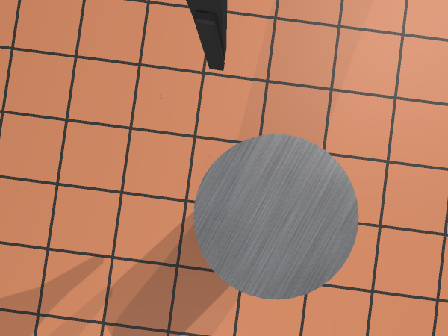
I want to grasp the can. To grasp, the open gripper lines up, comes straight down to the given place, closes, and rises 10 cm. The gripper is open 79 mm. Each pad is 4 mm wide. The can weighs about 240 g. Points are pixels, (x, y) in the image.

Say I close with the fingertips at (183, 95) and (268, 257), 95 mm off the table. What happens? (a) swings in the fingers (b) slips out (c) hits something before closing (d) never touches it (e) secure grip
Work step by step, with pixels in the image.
Way in: a finger hits the can at (280, 279).
Answer: c
